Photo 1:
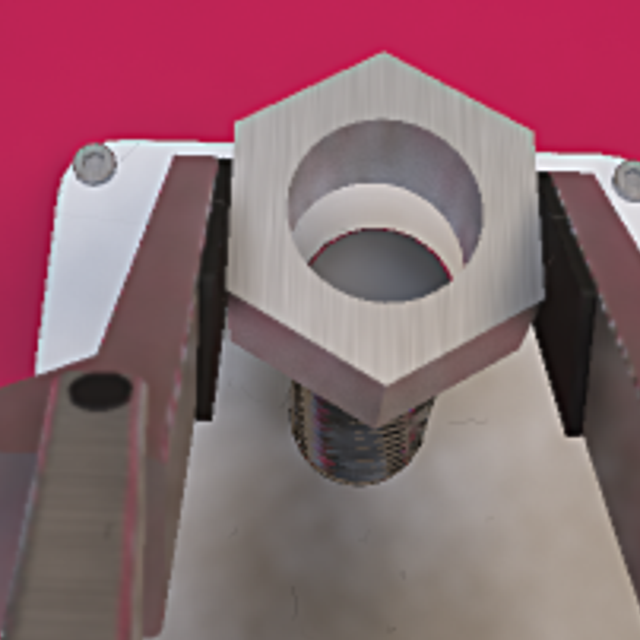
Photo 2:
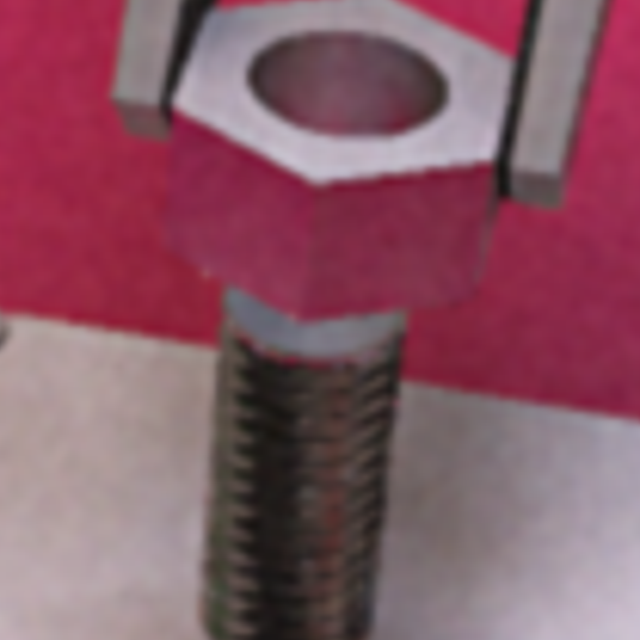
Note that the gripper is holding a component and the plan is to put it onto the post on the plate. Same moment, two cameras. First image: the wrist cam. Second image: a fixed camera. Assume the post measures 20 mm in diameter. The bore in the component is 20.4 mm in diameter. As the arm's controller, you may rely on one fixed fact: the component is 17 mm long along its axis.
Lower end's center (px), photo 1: [374, 265]
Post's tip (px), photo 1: [378, 299]
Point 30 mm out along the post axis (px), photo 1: [399, 185]
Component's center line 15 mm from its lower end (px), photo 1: [383, 215]
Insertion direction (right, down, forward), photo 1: [-0.03, 0.57, 0.82]
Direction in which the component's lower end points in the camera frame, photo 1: [-0.02, 0.52, 0.85]
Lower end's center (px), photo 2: [333, 226]
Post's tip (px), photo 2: [315, 299]
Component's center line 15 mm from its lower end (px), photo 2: [346, 100]
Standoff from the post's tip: 9.7 mm
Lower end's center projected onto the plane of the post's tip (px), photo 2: [325, 301]
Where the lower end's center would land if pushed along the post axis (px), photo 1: [369, 298]
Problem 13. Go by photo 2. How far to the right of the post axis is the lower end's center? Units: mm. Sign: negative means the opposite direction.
+1.1
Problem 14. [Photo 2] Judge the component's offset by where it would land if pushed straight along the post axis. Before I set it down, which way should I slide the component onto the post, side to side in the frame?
Left
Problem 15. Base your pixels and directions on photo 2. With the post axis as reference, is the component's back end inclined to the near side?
No
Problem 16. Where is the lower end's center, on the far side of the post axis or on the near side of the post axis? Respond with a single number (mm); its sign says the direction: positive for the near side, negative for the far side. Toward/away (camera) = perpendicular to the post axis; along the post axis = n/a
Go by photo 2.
+0.2
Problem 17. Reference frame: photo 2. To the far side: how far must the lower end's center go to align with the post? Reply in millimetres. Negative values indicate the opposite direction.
+0.2
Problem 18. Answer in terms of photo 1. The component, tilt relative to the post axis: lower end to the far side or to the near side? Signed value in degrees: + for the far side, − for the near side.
+3
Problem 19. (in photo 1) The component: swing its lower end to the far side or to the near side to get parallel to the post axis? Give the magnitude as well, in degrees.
Near side, 3°
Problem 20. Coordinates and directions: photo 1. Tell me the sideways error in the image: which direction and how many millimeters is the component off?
Left, 1.1 mm
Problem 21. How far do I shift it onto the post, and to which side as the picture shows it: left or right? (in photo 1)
1.1 mm to the right
